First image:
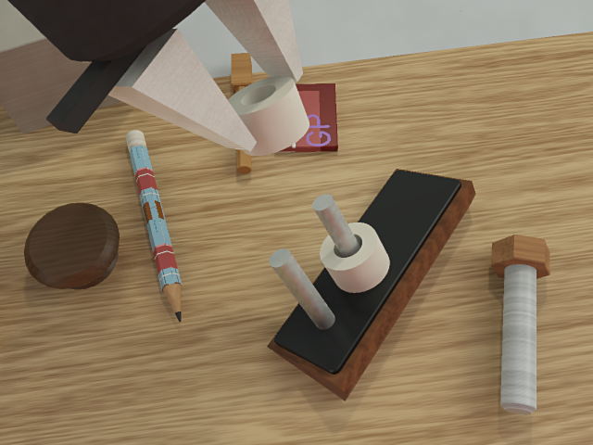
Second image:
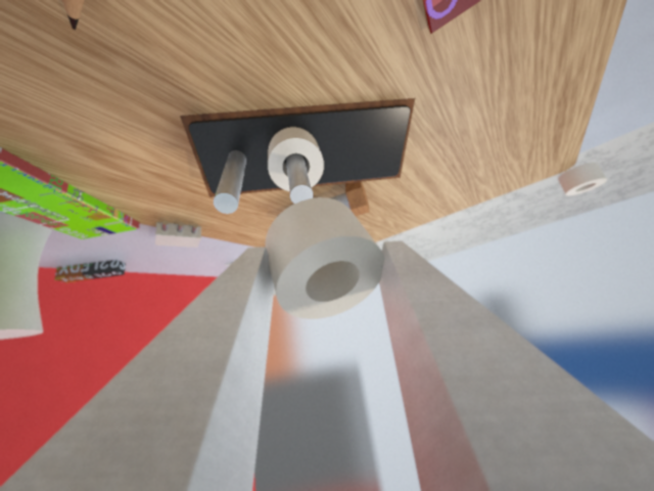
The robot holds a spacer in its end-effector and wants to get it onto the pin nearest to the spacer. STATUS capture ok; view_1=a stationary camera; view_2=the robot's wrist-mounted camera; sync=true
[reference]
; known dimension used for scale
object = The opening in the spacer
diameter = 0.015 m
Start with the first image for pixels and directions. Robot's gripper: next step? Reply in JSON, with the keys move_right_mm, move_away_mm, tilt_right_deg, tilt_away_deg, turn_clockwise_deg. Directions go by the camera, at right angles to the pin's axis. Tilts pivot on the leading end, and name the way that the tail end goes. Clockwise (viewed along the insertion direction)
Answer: {"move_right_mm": 2.8, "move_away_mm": -5.1, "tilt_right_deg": -7, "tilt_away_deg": -5, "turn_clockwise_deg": 0}
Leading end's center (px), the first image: (275, 135)
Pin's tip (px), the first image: (322, 202)
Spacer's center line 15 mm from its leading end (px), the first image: (262, 103)
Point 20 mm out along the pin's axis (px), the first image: (304, 170)
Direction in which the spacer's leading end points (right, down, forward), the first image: [0.34, 0.75, 0.57]
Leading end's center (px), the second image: (312, 240)
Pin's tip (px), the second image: (301, 195)
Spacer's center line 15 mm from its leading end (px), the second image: (328, 272)
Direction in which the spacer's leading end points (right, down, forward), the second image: [-0.30, -0.62, 0.73]
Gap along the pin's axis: 39.0 mm
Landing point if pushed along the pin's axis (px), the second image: (301, 183)
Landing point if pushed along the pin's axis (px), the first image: (313, 199)
